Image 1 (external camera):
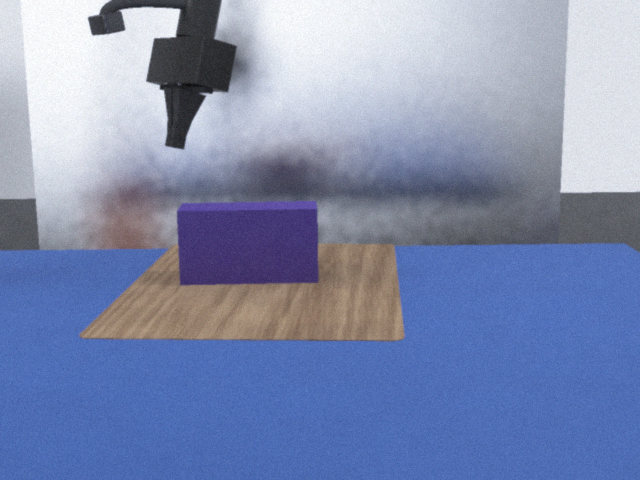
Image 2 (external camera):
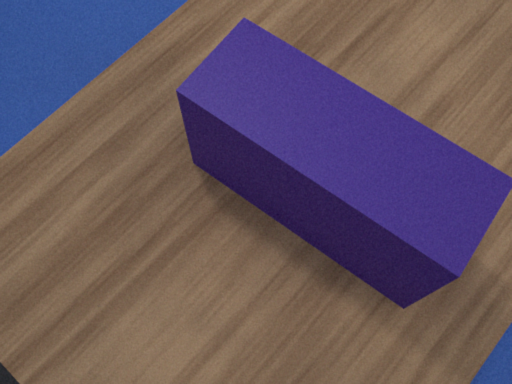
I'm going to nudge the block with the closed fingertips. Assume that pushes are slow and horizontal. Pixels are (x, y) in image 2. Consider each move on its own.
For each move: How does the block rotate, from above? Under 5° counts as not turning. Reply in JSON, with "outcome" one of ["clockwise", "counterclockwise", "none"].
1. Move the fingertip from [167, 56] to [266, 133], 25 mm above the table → {"outcome": "none"}
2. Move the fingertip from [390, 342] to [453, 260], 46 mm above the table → {"outcome": "counterclockwise"}
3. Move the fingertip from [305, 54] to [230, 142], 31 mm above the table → {"outcome": "counterclockwise"}
